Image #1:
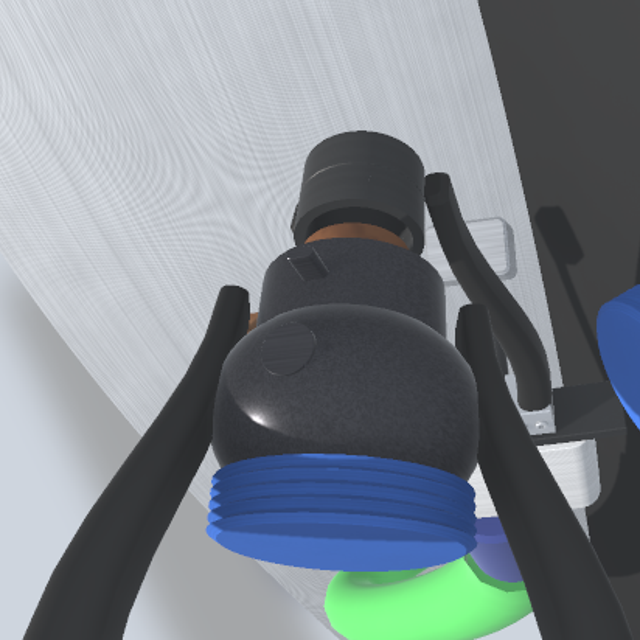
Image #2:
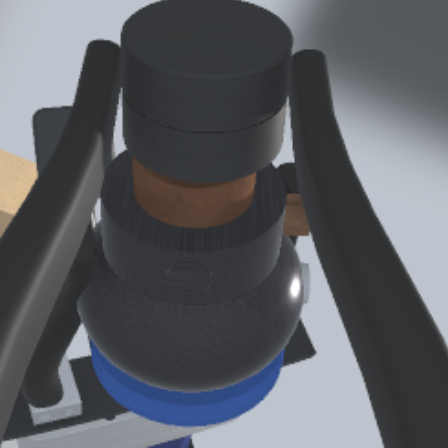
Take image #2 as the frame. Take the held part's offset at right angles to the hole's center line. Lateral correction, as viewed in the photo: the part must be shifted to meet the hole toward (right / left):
Right

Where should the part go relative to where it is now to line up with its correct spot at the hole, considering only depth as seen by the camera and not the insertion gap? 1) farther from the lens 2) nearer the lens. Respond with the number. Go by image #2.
2

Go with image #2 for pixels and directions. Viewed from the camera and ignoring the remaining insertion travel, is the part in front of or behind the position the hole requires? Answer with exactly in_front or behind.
behind
